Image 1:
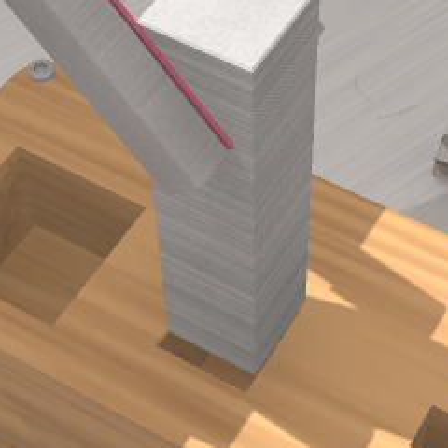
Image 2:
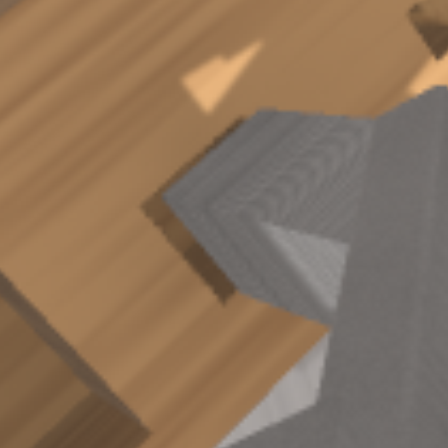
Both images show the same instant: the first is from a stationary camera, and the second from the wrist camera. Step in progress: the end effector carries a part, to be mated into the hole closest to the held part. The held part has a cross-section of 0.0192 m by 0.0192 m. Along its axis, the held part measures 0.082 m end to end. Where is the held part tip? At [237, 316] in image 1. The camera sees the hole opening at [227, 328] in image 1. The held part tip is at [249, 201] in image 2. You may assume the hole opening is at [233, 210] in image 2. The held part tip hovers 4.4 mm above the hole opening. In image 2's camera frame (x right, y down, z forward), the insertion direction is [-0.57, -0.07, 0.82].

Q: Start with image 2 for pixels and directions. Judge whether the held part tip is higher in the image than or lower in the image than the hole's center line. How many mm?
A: 1.9 mm higher
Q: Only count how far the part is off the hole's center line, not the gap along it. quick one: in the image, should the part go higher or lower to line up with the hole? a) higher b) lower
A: b
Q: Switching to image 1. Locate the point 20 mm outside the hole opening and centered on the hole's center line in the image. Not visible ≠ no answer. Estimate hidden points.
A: [225, 269]
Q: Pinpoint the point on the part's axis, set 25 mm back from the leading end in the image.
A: [235, 239]
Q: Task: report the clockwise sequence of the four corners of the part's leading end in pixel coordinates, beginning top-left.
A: [220, 259], [305, 300], [255, 376], [167, 331]
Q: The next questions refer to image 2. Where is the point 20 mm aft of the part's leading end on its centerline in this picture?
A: [311, 215]
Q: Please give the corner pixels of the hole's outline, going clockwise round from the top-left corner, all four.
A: [142, 206], [242, 118], [317, 214], [225, 303]
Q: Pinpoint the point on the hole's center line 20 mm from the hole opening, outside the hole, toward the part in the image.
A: [292, 225]
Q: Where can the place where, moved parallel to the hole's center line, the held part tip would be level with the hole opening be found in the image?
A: [237, 198]
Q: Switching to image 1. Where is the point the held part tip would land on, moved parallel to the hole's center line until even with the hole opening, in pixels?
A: [237, 328]
